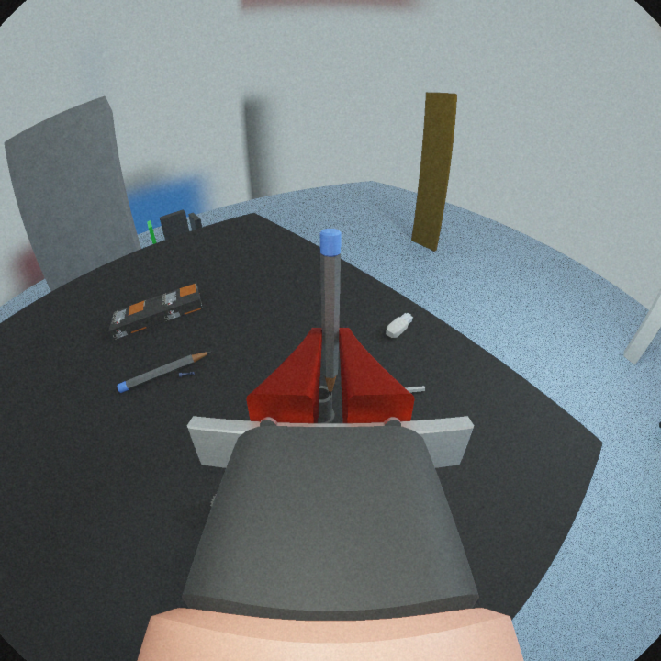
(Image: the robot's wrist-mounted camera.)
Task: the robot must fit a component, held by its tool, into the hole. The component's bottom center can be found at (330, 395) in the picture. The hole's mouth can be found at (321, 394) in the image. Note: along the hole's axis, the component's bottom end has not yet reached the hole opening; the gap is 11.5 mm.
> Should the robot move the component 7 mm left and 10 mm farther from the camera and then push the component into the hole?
Not yet. Tilt the component's tail end 3° closer to the camera, pivoting on its bottom. Then make that move, and slide it straight in.
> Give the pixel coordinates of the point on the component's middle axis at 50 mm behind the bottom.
(330, 344)
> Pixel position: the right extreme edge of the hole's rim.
(329, 393)
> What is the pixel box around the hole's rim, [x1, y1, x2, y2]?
[314, 388, 329, 399]
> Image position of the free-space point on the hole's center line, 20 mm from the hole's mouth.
(321, 378)
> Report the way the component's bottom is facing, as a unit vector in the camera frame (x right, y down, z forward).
[0.00, 0.80, 0.60]
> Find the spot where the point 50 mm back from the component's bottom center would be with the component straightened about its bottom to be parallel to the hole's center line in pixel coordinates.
(330, 347)
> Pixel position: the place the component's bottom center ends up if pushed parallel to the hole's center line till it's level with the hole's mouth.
(330, 403)
